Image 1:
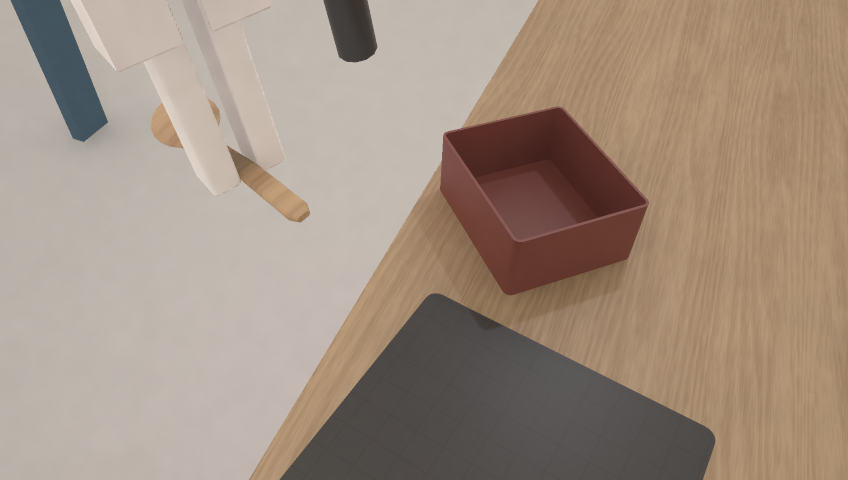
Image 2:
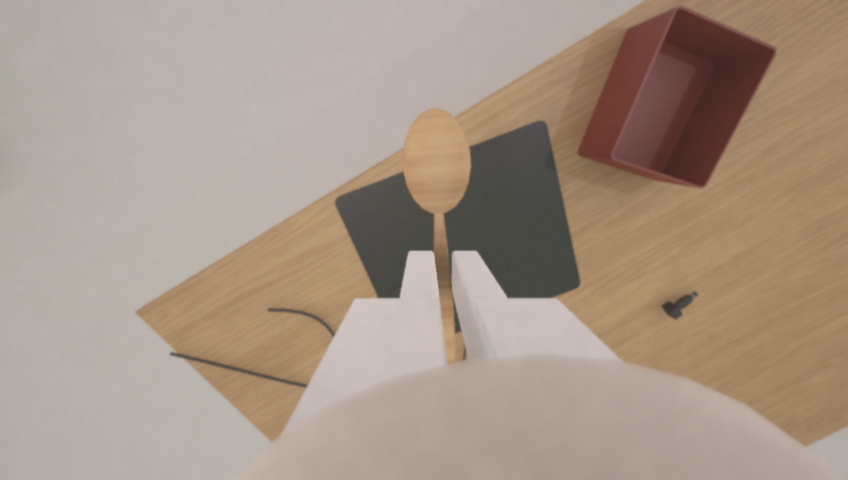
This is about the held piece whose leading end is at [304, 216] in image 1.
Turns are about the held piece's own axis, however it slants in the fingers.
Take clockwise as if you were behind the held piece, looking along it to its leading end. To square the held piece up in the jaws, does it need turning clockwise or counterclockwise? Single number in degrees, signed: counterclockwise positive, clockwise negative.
10
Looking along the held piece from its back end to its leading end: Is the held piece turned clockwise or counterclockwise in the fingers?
clockwise
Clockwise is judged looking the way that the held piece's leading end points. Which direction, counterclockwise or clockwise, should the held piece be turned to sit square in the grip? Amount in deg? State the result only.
counterclockwise, 10 degrees
